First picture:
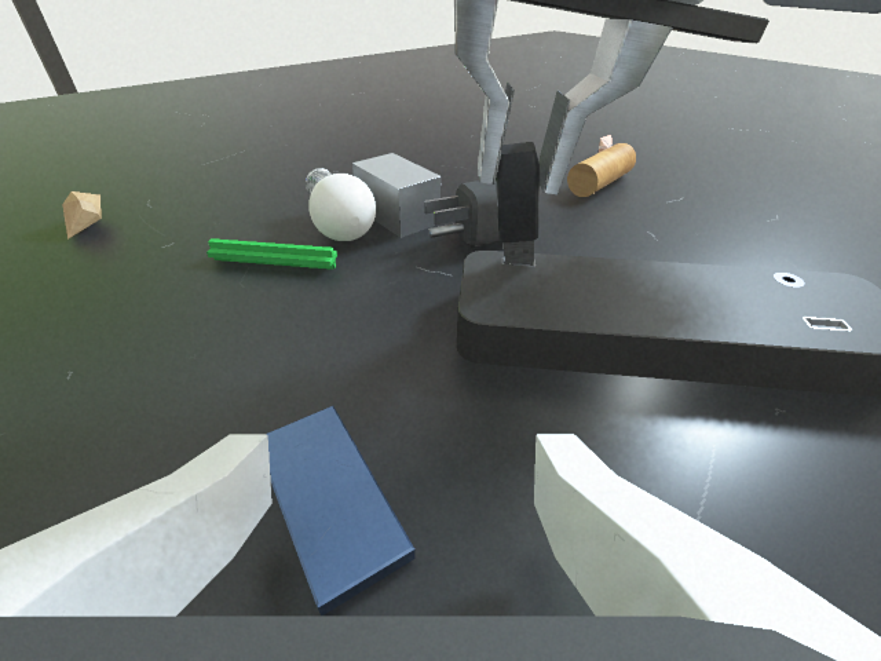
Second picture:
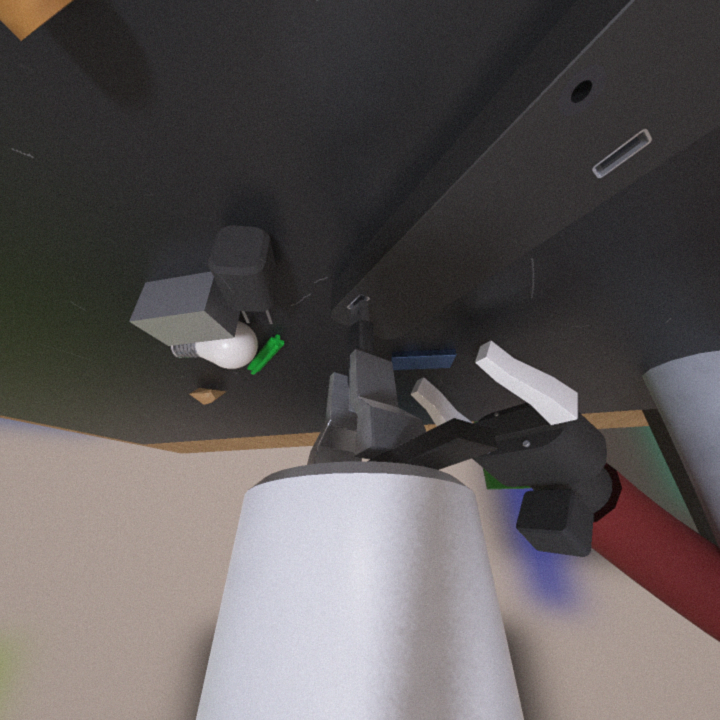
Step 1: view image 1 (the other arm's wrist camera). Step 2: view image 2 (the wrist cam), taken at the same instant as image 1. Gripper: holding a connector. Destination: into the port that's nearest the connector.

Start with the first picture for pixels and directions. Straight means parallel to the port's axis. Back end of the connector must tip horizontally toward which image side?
Right
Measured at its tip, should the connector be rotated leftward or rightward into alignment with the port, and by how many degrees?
Leftward, 7°
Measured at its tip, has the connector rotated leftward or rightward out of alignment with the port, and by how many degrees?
Rightward, 7°
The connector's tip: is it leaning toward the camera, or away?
away
